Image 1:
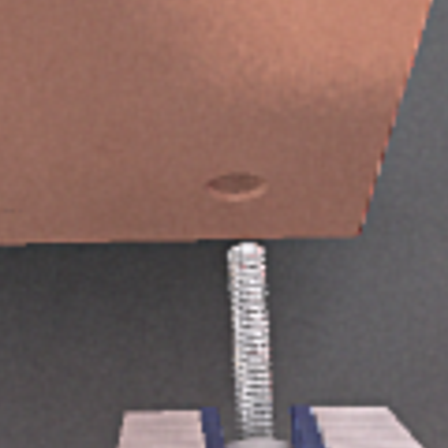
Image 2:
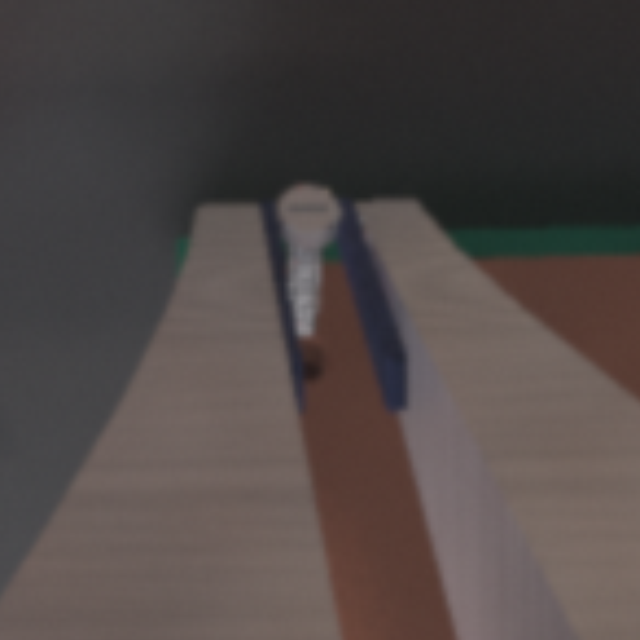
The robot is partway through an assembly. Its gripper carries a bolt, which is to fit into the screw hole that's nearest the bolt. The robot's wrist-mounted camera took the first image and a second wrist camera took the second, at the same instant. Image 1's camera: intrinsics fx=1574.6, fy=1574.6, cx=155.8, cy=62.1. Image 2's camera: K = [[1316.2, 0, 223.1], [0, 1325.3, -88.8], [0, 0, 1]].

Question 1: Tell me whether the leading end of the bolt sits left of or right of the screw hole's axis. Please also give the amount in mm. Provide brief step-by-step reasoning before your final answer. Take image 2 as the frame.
Tip at (301, 324), screw hole at (305, 357)
Gap along the axis ≈ 5.4 mm
Pushed straight in, it lands at (299, 354)
Its miss has a component of 5.9 px left
Scale that way ≈ 9.79 px/mm
Offset = 5.9 / 9.79 = 0.6 mm
Answer: 0.6 mm left
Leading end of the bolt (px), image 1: (246, 250)
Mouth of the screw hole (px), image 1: (236, 187)
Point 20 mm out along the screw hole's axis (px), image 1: (249, 424)
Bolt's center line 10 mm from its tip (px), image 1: (252, 368)
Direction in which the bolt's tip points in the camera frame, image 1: [-0.02, -0.88, 0.48]
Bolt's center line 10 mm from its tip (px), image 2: (304, 264)
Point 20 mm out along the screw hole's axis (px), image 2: (312, 238)
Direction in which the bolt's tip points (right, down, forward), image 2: [0.00, 0.77, 0.64]
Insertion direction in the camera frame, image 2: [0.00, 0.77, 0.64]
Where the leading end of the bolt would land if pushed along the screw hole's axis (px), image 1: (242, 189)
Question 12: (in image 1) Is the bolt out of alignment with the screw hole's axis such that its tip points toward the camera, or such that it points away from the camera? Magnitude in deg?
0 degrees
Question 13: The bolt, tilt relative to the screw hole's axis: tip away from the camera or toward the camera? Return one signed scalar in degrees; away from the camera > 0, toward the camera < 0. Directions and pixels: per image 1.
0
